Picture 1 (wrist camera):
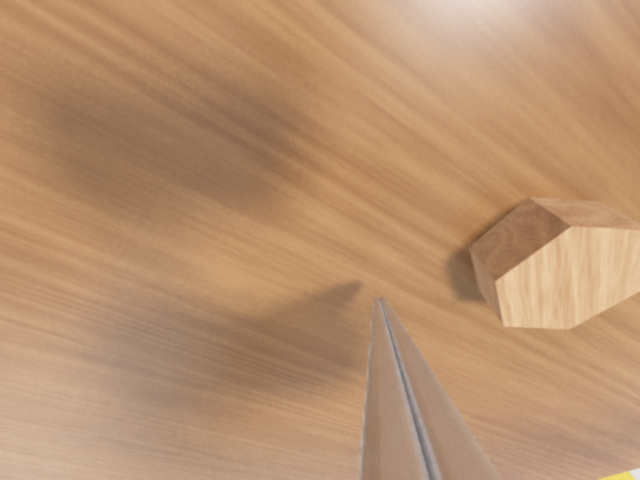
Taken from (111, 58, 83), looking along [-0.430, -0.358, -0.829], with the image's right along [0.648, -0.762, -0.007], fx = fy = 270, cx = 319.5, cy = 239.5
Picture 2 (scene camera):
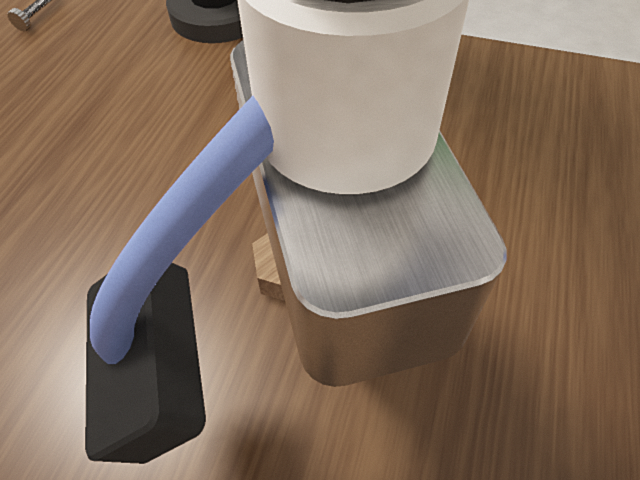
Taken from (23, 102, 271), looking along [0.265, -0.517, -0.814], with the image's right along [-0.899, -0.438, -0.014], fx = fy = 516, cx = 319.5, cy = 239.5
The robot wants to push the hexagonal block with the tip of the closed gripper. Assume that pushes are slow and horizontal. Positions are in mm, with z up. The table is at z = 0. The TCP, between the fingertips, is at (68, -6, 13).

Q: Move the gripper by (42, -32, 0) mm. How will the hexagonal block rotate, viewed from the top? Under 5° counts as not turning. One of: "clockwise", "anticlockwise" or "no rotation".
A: no rotation

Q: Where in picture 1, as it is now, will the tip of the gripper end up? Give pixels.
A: (532, 278)

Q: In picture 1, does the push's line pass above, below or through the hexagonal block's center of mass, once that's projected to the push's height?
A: Through it

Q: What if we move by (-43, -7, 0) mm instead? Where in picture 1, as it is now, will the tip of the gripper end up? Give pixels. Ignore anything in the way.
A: (317, 360)
